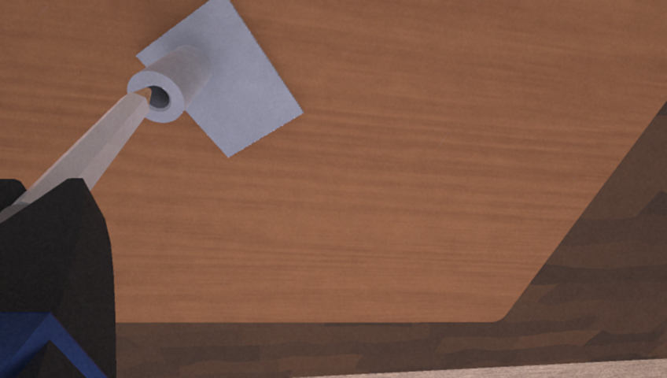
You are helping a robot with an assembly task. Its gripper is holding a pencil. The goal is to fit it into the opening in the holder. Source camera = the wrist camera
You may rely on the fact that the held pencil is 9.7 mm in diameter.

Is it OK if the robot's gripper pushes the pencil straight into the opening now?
No. Tilt the pencil's back end 6° left, pivoting on its leading end. Shift the pencil 5 mm down in the image. Then guide it straight in.
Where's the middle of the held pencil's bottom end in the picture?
x=151, y=86
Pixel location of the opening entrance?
x=156, y=98
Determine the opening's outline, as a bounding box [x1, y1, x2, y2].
[143, 86, 168, 109]
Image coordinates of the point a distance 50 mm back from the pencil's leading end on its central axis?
x=105, y=138
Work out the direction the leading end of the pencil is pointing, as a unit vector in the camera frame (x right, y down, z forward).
[-0.20, -0.57, 0.80]
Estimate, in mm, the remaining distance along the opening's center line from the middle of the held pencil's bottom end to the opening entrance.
1 mm
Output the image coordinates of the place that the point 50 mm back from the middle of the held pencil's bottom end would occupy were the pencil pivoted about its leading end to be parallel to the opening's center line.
x=85, y=139
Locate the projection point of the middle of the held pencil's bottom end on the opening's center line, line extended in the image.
x=155, y=98
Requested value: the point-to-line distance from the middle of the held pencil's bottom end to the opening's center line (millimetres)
5 mm
